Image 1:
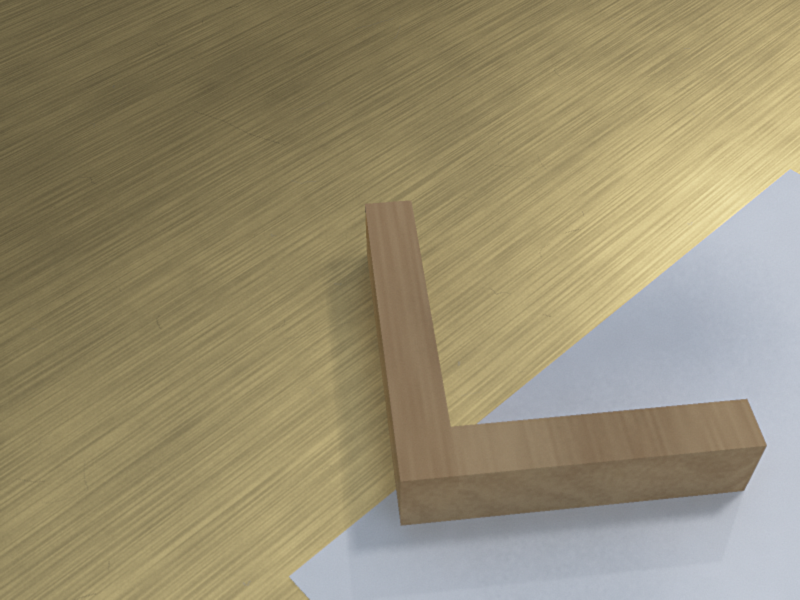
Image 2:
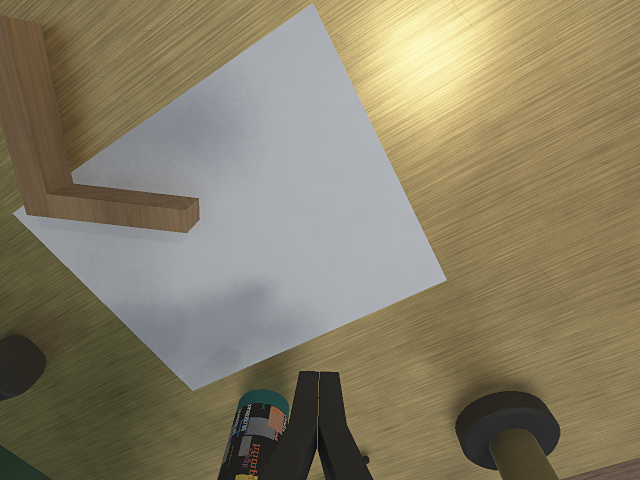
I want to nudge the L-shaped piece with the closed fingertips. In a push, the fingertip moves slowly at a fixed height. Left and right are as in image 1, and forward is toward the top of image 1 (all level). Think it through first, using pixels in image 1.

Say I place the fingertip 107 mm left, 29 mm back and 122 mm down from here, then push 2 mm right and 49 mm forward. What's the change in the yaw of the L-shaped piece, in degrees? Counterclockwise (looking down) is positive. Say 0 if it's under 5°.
Center of mass: [487, 394]
Path: [723, 580] to [695, 432]
Looking along the push, its line passes 65 mm right of the center of mass.
Pushing on the right turns it counterclockwise.
Answer: 18
